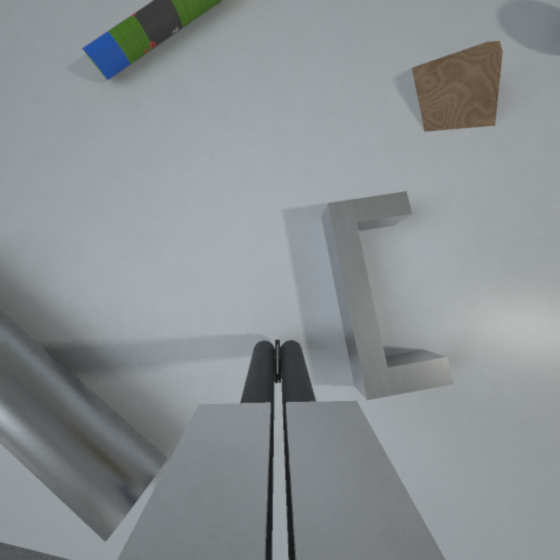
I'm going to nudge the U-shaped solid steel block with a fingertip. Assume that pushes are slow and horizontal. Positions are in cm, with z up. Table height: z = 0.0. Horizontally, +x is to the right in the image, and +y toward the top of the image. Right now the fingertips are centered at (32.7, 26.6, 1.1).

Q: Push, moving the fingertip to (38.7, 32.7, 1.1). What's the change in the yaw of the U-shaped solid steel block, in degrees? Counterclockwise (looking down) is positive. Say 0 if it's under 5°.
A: -26

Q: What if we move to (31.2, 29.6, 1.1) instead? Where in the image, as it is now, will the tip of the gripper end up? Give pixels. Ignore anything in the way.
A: (252, 296)
